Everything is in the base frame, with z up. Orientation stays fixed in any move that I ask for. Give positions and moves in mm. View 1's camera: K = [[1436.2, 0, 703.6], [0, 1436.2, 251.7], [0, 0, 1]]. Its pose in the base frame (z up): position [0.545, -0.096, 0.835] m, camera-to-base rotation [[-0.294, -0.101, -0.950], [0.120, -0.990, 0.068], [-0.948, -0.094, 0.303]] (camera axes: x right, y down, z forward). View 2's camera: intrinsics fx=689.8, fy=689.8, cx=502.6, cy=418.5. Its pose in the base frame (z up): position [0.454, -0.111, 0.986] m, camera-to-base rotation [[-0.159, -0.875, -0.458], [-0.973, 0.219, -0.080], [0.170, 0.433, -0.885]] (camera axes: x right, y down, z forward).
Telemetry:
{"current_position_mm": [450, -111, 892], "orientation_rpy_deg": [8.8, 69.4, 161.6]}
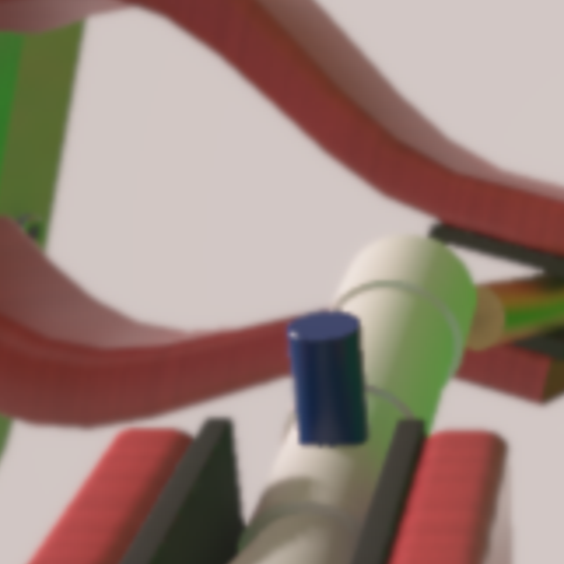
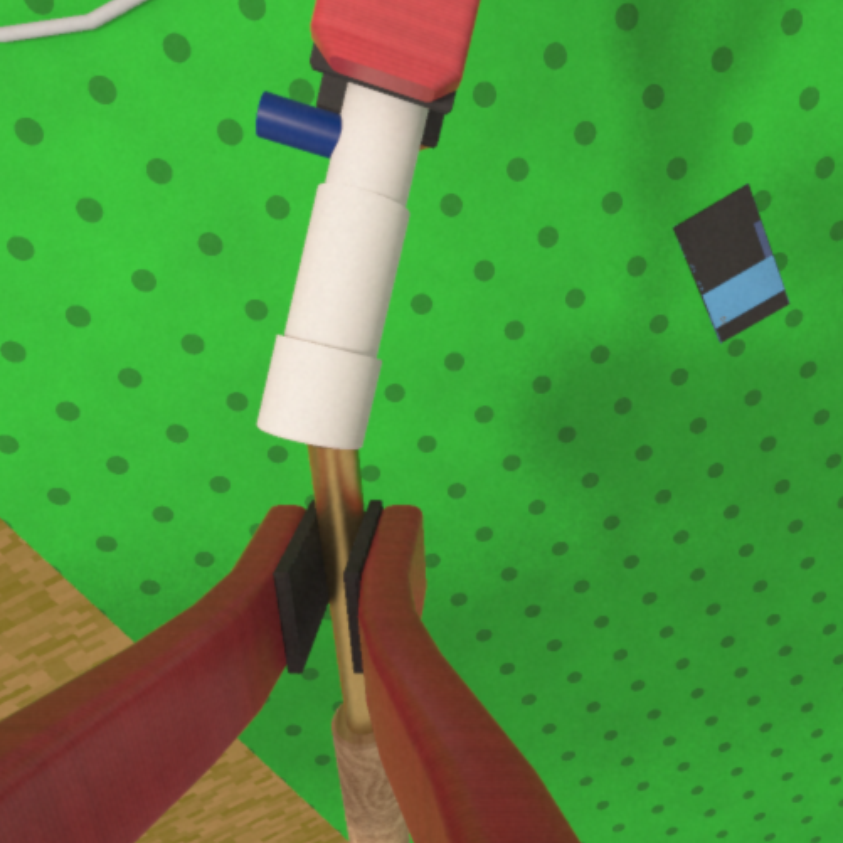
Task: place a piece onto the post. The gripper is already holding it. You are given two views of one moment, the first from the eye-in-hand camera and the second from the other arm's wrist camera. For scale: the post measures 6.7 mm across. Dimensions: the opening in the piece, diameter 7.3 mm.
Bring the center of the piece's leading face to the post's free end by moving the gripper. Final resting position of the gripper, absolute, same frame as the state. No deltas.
[447, -113, 886]
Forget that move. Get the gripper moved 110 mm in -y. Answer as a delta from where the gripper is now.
[0, -110, 0]
